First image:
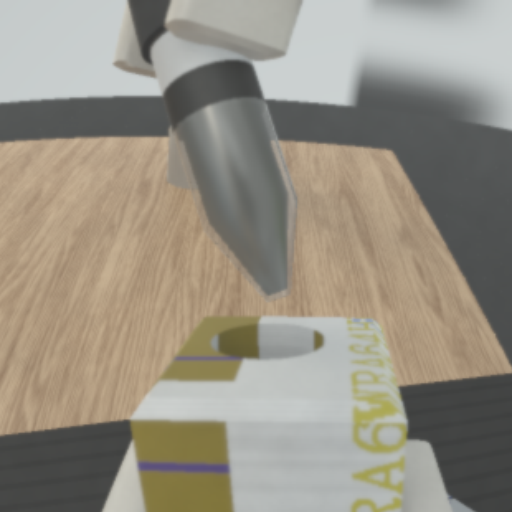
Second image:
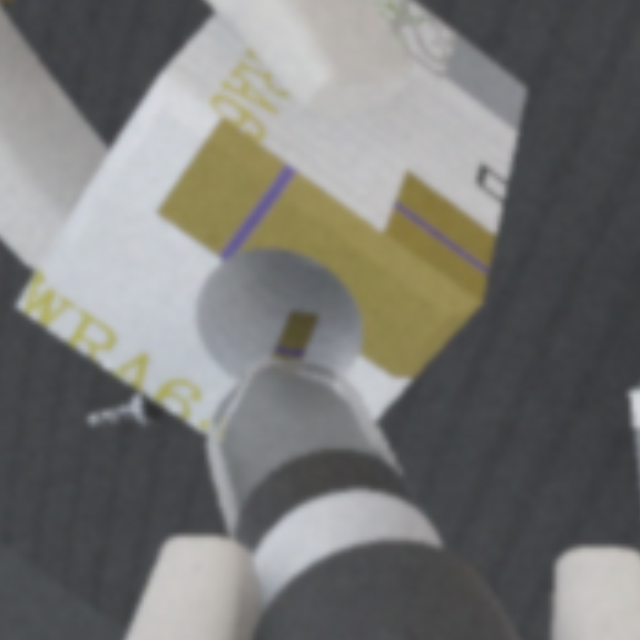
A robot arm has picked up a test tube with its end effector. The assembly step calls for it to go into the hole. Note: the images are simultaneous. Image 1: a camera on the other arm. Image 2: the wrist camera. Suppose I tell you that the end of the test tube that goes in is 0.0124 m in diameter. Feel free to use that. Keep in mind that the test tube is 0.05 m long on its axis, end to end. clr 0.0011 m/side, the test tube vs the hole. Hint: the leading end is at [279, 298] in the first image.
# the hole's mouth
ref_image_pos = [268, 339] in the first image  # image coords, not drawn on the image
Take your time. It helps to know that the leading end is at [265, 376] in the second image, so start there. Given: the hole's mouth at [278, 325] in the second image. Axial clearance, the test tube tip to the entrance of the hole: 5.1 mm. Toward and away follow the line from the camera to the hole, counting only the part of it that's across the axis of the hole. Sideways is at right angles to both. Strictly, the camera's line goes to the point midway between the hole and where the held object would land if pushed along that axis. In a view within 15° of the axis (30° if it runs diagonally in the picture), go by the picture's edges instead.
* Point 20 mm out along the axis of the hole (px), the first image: [268, 179]
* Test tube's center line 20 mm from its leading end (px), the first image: [230, 152]
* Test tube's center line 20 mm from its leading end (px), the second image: [313, 498]
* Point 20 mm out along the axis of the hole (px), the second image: [216, 473]
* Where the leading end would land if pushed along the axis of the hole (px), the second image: [279, 342]
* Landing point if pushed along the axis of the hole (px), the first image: [279, 337]
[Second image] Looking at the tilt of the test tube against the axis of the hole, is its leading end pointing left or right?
Left
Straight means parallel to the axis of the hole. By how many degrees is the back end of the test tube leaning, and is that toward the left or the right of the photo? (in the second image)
17.9°, toward the right.
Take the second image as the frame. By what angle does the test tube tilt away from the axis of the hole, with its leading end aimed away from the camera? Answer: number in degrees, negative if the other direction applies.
+17.5
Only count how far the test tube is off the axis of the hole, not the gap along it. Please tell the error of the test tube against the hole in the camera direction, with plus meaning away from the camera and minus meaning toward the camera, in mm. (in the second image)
+1.5 mm
